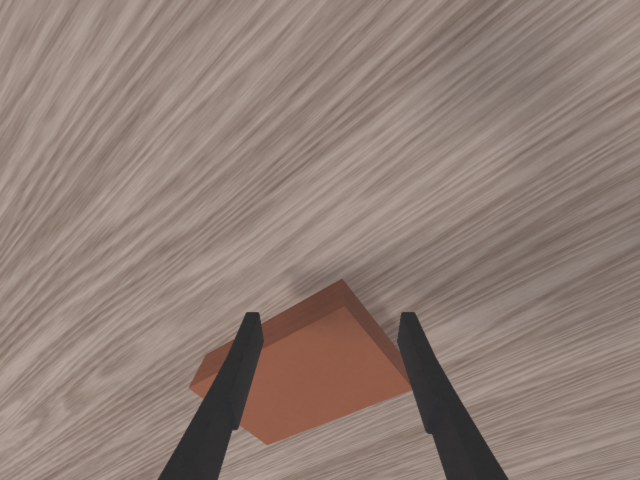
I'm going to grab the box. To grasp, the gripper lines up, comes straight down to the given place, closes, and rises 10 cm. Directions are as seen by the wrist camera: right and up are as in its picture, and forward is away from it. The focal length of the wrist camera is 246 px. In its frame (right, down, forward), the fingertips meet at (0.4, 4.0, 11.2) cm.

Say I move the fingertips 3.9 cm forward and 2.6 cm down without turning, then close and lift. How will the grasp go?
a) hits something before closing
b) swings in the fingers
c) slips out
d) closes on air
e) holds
a

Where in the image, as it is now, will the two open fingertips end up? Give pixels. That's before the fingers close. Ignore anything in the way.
(276, 347) and (377, 347)

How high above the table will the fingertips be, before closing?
0.8 cm
